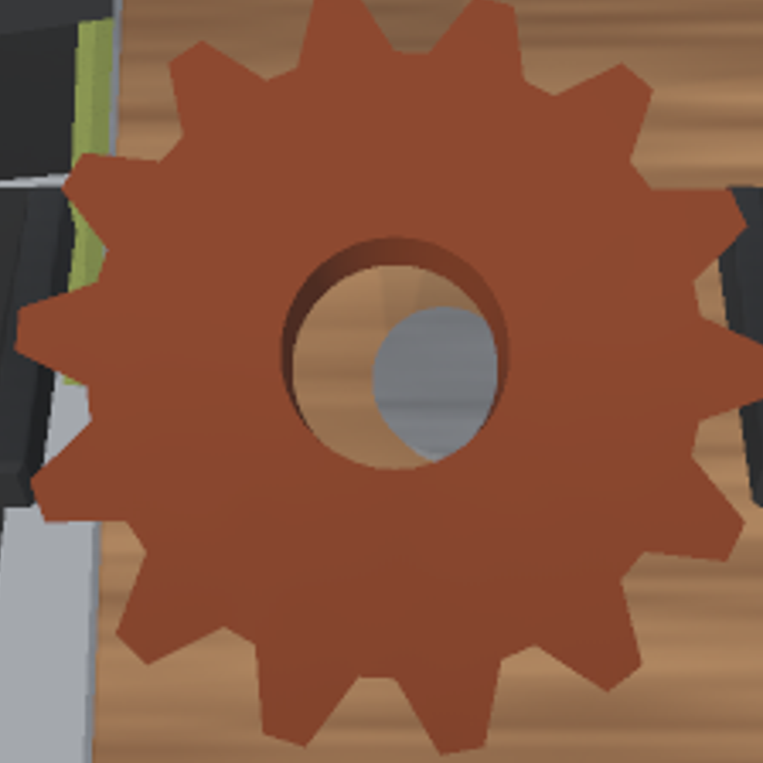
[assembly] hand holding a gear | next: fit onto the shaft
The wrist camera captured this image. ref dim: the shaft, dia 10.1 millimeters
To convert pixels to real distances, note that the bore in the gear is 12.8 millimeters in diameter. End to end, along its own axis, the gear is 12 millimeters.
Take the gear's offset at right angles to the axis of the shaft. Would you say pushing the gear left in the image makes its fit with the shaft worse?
Yes

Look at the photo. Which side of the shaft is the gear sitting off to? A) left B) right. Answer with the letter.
A

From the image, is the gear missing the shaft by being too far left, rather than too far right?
Yes

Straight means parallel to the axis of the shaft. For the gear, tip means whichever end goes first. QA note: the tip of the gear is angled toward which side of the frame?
Left
